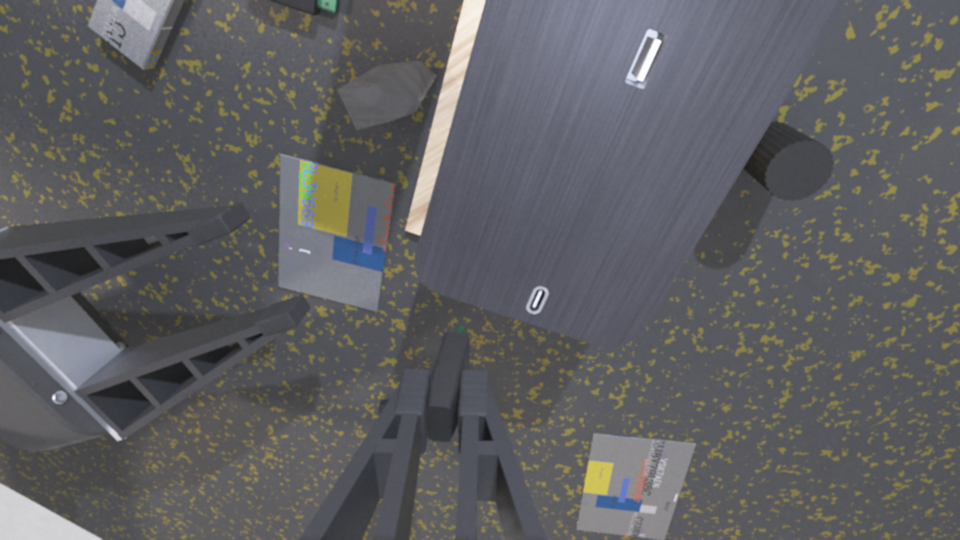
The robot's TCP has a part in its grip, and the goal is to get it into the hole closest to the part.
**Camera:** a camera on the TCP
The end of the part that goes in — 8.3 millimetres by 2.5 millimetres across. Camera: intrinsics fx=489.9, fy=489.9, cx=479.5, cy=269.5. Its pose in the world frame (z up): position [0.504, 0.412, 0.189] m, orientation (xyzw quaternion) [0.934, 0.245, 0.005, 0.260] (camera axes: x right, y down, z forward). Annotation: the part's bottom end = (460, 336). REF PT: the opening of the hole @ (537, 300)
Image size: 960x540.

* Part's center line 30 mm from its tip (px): (441, 413)
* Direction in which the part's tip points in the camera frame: [0.11, -0.48, 0.87]
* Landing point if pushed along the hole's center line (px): (471, 293)
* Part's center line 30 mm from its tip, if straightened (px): (441, 415)

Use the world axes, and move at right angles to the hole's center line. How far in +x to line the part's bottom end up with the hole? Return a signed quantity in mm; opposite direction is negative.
+19

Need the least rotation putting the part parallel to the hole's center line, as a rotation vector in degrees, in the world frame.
[1, 0, 0]

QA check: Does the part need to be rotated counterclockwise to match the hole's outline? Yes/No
No

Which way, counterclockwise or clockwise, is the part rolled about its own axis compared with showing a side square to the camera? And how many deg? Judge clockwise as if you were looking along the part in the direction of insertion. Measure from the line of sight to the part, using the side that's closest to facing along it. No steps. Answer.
Counterclockwise, 11 degrees

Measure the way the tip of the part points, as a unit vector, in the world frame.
[0.00, -0.01, -1.00]

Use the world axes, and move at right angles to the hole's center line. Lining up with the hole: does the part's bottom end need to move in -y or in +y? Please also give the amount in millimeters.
+y, 9 mm

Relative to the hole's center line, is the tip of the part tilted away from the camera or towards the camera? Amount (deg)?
Away, 1 degree

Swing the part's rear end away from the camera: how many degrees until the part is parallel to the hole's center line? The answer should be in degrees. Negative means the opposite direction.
+1
